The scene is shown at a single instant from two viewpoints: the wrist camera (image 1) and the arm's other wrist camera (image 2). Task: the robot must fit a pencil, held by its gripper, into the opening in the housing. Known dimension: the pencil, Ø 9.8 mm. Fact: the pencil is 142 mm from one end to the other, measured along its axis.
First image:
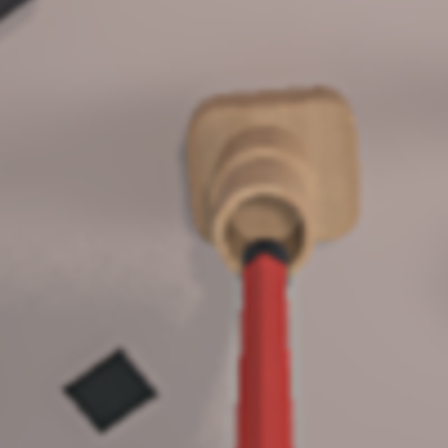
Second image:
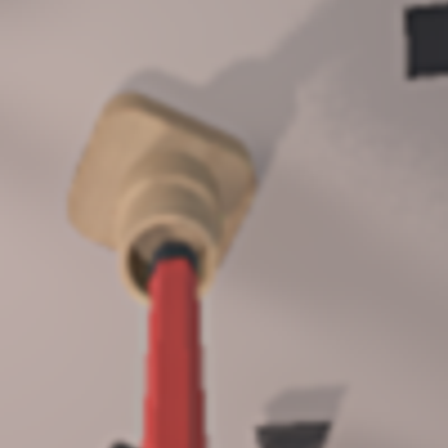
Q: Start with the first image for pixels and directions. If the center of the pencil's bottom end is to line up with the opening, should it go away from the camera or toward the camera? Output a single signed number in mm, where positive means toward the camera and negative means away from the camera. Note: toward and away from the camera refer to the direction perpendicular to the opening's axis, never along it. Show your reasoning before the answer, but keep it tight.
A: The first image: leading end at (265, 258), opening at (264, 235)
The second image: leading end at (174, 260), opening at (168, 263)
Let g be the gap along the axis, d the offset away from the first image's camera, and s the offset to the right in the first image
s ≈ 0.1 mm
In the first image it looks 4.6 mm out along the axis: 0.27 g + 0.96 d = 4.6
In the second image it looks -0.7 mm out along the axis: 0.3 g - 0.84 d - 0.46 s = -0.7
Solving: g = 6.3 mm, d = 3.0 mm
Answer: 3.0
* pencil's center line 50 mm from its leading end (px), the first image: (265, 342)
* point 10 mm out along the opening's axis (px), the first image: (264, 249)
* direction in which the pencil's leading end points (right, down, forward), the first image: [0.00, -0.45, 0.89]
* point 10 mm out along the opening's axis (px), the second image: (167, 278)
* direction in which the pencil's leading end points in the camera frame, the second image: [0.00, -0.45, 0.89]
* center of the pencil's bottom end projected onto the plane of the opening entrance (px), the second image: (174, 251)
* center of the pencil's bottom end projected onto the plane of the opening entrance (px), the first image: (265, 249)

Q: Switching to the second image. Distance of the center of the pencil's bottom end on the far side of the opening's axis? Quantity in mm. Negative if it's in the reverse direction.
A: -2.7

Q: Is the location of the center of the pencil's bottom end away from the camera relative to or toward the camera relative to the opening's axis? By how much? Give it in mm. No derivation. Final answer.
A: toward, 2.7 mm

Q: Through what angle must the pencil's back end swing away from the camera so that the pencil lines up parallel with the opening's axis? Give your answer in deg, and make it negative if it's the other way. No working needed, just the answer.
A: 0
